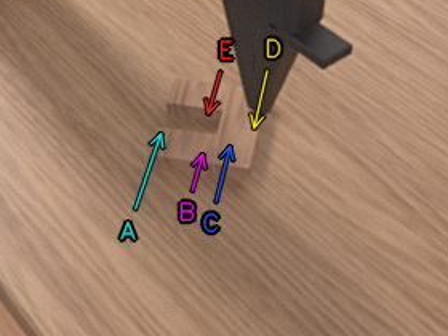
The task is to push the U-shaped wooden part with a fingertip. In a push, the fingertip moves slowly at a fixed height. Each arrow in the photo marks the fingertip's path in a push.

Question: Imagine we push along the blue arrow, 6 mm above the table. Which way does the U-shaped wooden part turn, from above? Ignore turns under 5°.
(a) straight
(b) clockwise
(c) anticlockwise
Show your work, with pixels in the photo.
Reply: The push goes from (216, 201) to (230, 146).
In the photo, it goes mostly up.
The center of mass is at (214, 127).
The push's line passes right of the center of mass.
Pushing up, right of the center of mass, turns it counterclockwise.
Answer: c
